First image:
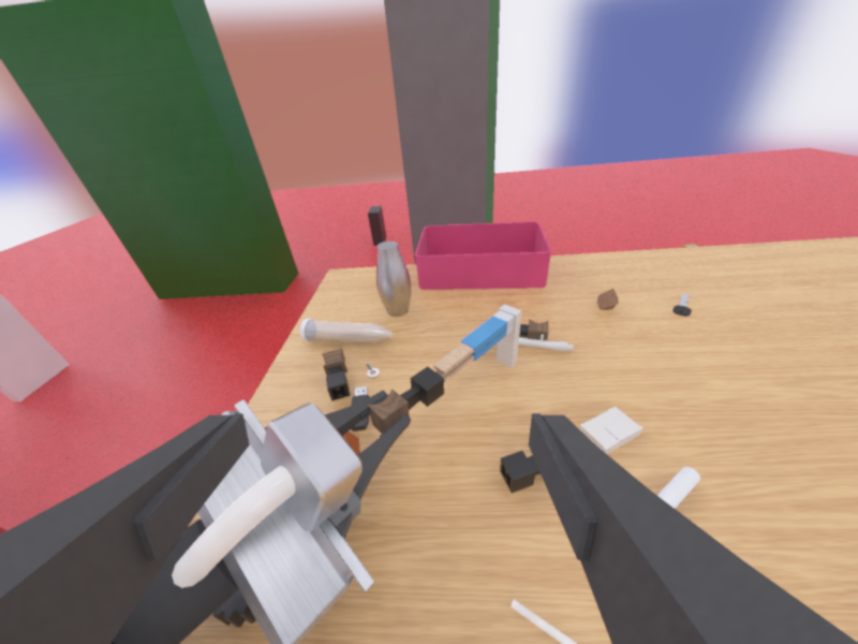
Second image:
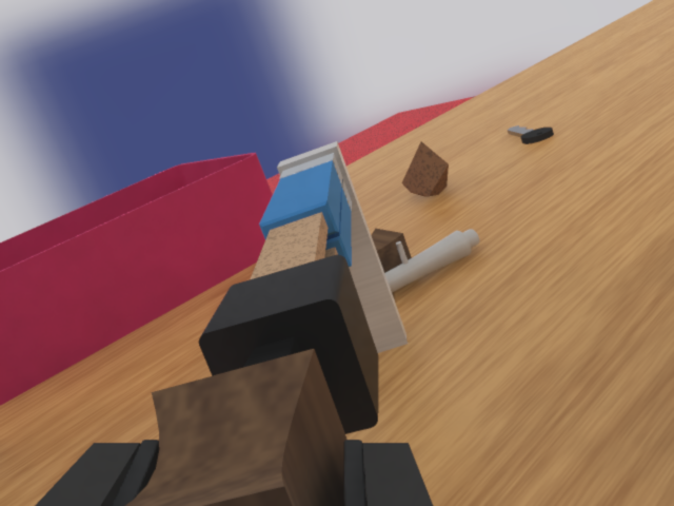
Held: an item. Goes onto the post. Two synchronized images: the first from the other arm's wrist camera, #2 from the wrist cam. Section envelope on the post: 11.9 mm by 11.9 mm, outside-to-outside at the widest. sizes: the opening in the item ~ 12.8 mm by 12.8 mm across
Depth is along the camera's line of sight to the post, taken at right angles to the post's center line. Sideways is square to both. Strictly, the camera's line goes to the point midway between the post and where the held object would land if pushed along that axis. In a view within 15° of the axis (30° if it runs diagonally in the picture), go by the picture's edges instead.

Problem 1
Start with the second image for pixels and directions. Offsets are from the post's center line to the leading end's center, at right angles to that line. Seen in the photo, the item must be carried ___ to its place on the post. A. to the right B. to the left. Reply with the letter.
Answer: B
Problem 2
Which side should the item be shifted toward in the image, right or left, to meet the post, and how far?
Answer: Left, 2.3 mm
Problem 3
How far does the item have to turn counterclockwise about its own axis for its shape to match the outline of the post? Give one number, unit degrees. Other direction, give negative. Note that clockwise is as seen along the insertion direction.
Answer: 2
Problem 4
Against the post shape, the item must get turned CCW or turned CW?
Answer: CCW
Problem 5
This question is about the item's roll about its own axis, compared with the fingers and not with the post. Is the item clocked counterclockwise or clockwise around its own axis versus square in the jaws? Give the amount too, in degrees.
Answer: 18° counterclockwise
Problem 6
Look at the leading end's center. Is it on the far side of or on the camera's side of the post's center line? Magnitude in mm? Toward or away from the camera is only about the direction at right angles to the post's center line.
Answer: 1.3 mm to the camera's side
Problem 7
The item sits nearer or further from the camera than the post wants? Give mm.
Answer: Nearer, 1.3 mm.
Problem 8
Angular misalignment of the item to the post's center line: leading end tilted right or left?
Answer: Right
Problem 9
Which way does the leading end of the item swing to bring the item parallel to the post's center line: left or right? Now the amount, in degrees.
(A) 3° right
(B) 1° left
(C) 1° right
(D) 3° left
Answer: D
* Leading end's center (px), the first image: (435, 380)
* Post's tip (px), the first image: (439, 373)
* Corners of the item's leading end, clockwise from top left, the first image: (427, 365), (444, 377), (444, 394), (428, 382)
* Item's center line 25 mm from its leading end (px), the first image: (411, 397)
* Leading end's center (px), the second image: (304, 324)
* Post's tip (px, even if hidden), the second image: (292, 312)
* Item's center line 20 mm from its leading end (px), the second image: (287, 390)
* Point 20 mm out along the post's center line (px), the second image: (280, 371)
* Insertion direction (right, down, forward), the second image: [0.02, -0.31, 0.95]
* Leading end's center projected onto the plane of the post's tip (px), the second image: (307, 307)
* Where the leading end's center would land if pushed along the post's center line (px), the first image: (441, 375)
